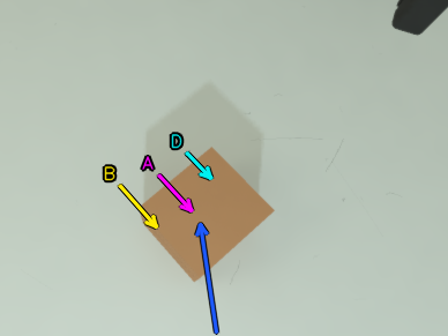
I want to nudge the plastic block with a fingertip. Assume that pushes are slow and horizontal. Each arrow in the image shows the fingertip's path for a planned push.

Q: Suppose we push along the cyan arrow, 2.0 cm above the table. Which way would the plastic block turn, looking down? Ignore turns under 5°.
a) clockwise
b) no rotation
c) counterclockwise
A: a
